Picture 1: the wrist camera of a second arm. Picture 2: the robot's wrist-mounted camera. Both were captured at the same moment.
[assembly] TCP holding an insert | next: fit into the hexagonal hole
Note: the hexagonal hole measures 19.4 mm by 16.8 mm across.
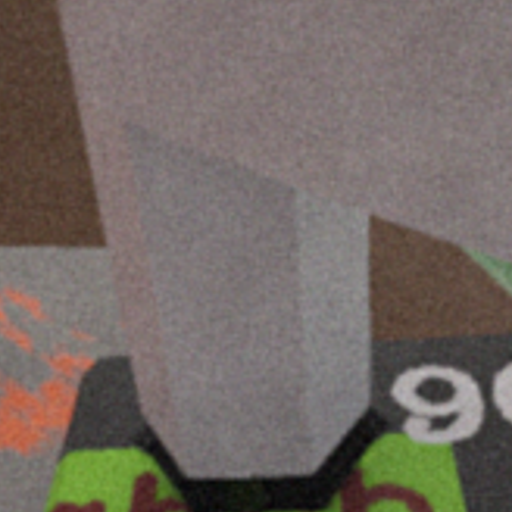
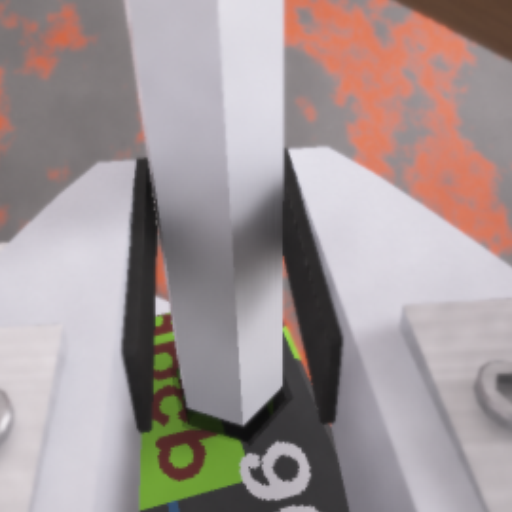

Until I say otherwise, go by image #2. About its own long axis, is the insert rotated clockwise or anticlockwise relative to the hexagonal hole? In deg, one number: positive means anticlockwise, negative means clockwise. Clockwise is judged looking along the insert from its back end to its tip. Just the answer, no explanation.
-2

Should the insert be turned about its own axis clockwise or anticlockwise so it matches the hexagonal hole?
Anticlockwise

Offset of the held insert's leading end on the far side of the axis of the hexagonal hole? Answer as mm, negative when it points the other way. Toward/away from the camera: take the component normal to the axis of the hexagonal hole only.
0.2

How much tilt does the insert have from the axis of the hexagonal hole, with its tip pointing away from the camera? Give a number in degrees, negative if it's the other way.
0
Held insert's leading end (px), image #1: x=256, y=418
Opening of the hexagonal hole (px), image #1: x=260, y=433
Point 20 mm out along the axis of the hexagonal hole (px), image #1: x=236, y=211
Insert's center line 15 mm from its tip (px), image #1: x=238, y=256
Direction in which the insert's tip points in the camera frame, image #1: [0.05, 0.78, 0.62]
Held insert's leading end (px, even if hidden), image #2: x=228, y=374
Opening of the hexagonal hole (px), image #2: x=229, y=380
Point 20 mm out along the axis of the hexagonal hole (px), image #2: x=224, y=303
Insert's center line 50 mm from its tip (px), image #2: x=210, y=138
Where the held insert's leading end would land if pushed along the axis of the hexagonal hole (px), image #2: x=228, y=379
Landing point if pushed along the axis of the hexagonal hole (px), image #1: x=257, y=433
